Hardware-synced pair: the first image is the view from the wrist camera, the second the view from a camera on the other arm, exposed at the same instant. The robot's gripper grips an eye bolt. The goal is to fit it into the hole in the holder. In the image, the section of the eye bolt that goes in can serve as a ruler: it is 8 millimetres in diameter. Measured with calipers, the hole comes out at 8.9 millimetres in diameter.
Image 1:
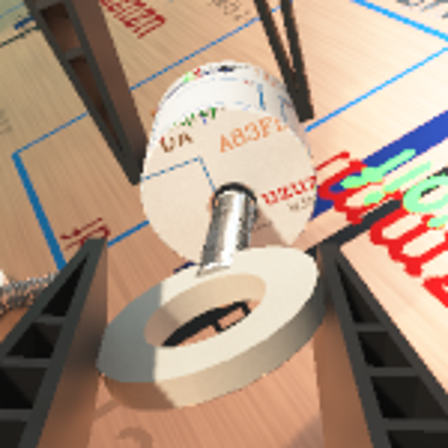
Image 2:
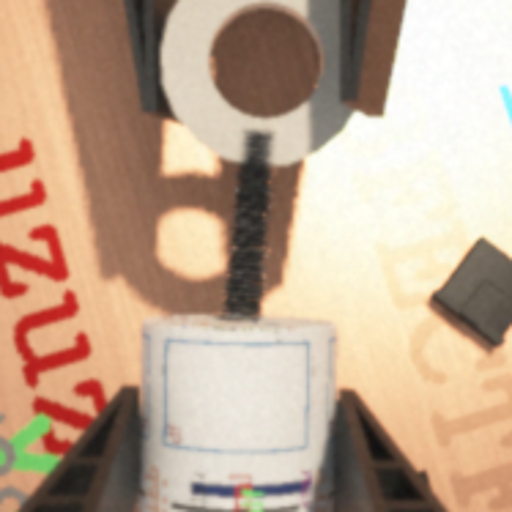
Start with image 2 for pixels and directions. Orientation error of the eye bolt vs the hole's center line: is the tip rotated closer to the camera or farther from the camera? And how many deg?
3.2° farther
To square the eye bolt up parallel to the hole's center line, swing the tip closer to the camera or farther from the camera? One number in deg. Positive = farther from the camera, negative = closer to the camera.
-3.2
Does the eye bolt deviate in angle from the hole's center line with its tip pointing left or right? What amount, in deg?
4.2° left
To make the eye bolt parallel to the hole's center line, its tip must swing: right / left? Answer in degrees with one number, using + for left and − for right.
-4.2
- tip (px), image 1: (234, 208)
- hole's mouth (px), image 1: (234, 207)
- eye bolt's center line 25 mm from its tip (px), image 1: (222, 265)
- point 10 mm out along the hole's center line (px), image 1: (235, 229)
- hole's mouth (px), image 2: (241, 319)
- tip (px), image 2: (241, 316)
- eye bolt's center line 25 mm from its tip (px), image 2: (255, 174)
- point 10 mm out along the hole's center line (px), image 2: (242, 262)
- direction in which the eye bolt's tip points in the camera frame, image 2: [-0.09, 0.99, 0.08]
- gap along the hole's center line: 0.5 mm
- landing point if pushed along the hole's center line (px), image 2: (241, 319)
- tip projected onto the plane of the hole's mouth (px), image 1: (234, 207)
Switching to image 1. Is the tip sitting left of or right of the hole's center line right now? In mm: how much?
0.0 mm
